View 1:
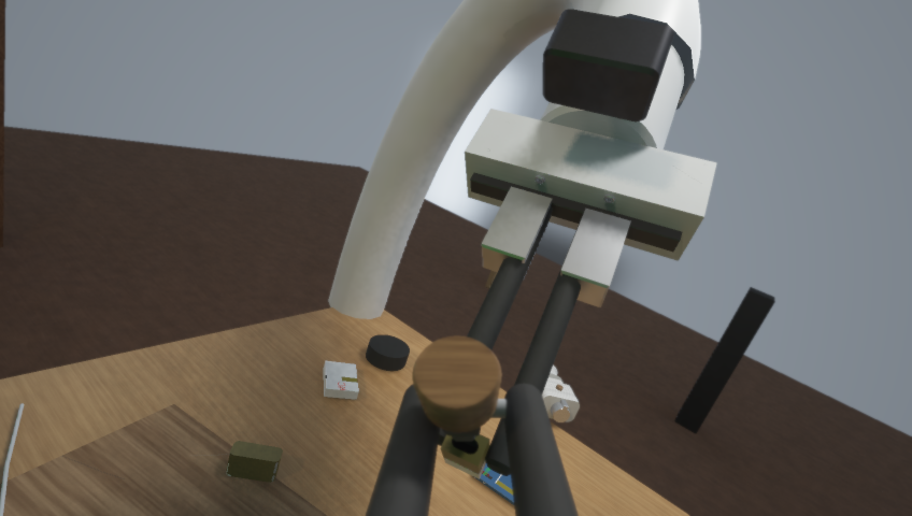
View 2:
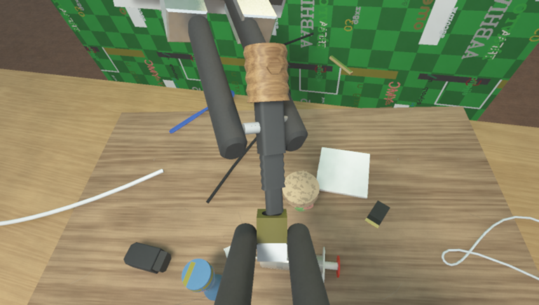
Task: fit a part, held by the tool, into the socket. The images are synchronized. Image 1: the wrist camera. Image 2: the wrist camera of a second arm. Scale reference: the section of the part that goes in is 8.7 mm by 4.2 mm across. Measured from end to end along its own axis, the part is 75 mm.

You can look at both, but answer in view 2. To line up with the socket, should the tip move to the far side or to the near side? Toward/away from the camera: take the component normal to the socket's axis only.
Far side
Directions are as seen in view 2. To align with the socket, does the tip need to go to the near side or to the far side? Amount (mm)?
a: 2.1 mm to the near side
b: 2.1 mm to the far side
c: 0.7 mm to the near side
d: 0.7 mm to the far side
b
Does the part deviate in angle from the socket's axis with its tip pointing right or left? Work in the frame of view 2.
Right
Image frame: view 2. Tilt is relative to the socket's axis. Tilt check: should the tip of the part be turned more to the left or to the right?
left
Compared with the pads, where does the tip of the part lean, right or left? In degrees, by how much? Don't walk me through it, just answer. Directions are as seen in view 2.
0 deg
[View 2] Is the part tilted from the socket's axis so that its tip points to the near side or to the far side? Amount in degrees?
4 deg to the near side
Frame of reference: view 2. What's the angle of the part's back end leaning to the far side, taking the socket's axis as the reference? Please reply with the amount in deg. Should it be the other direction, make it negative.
4
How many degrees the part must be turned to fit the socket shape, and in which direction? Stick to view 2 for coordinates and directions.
23° clockwise
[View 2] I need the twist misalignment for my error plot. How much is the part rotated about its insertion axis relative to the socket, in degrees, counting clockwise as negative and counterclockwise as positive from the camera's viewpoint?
23°
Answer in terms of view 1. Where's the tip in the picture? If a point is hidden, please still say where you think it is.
[463, 435]
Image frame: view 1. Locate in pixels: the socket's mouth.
[465, 443]
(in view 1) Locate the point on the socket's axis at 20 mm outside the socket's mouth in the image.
[462, 427]
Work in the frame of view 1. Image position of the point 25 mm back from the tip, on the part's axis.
[462, 420]
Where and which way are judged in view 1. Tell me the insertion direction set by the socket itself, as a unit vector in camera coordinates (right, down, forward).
[0.05, 0.56, 0.82]
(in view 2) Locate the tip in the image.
[274, 212]
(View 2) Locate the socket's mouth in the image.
[271, 213]
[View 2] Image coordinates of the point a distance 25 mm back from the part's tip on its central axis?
[271, 161]
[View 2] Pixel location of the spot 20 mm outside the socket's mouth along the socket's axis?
[271, 174]
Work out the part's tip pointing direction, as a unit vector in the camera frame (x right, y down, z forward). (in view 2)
[0.06, 0.98, 0.18]
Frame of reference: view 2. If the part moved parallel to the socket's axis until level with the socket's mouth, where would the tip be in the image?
[274, 215]
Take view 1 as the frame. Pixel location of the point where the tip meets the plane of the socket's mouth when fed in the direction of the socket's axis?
[463, 436]
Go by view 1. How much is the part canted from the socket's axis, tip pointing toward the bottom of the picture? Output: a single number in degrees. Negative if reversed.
-5
